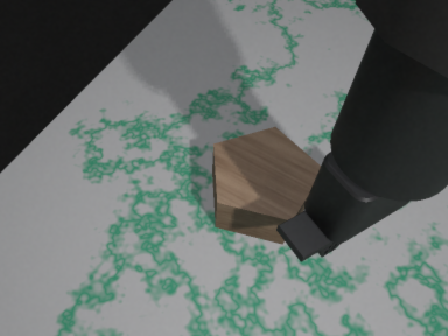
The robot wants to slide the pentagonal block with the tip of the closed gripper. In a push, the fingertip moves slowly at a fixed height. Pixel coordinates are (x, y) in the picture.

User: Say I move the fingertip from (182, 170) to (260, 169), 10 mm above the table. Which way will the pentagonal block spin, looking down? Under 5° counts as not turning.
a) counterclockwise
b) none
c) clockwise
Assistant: c
